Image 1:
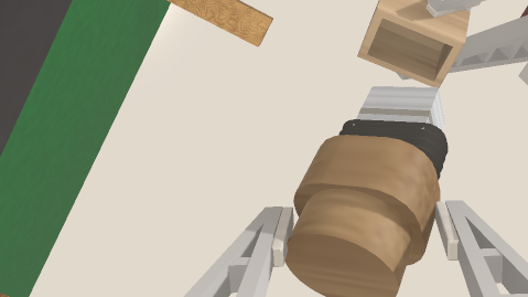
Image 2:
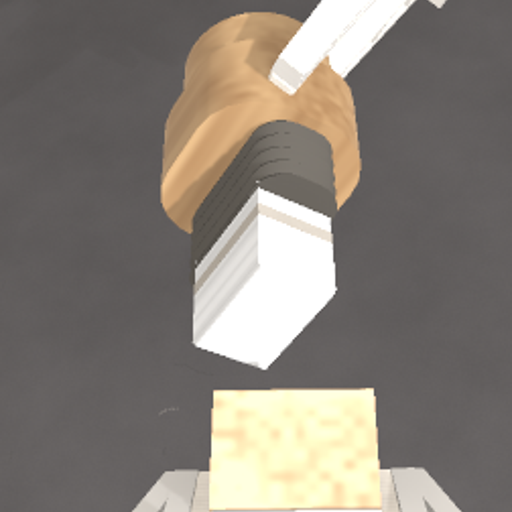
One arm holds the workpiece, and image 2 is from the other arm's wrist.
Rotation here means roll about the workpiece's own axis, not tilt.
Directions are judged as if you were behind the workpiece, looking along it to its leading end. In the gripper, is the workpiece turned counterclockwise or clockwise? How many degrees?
12.5 degrees counterclockwise
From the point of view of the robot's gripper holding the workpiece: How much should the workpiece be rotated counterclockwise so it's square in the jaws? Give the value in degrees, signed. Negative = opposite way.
-12.5
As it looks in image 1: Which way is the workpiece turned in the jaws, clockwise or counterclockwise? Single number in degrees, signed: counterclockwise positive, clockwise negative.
12.5
